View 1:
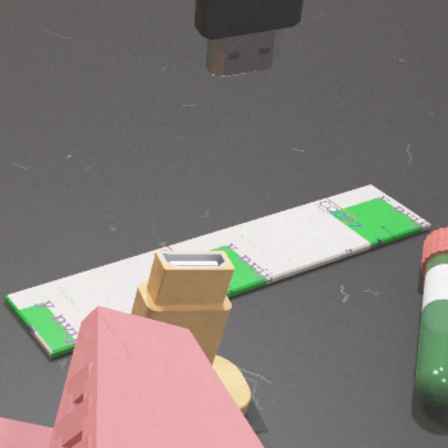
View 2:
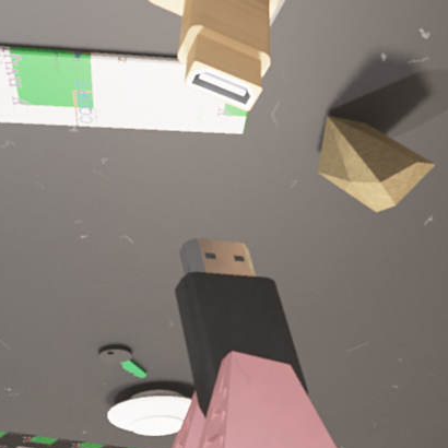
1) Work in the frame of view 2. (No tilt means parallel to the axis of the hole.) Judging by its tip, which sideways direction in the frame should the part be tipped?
Right
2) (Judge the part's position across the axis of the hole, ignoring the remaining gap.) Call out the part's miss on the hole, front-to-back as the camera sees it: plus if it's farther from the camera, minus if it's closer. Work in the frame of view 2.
+1.7 mm
